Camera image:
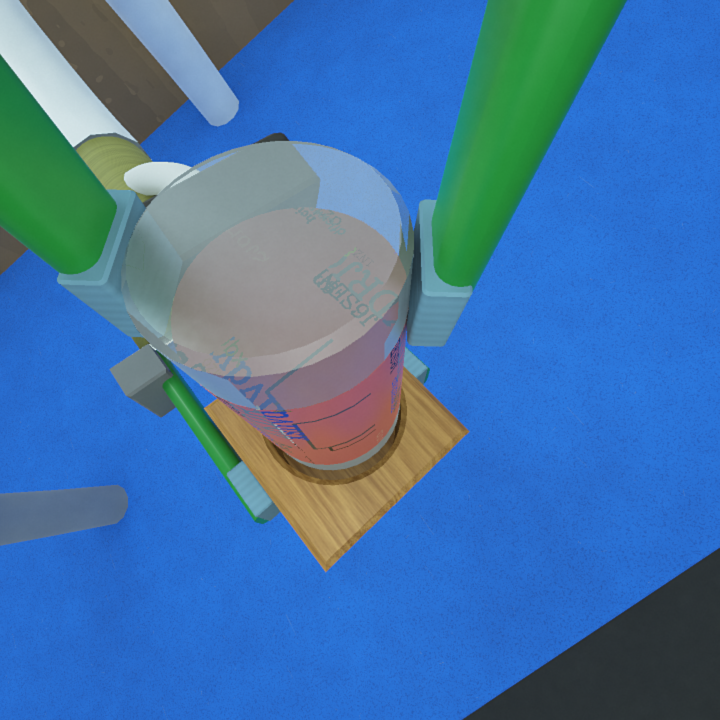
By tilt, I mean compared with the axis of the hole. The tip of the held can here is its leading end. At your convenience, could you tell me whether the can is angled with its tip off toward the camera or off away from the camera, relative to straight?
Toward
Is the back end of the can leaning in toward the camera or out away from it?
away
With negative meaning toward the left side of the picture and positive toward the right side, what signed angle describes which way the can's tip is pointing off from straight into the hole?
+4°
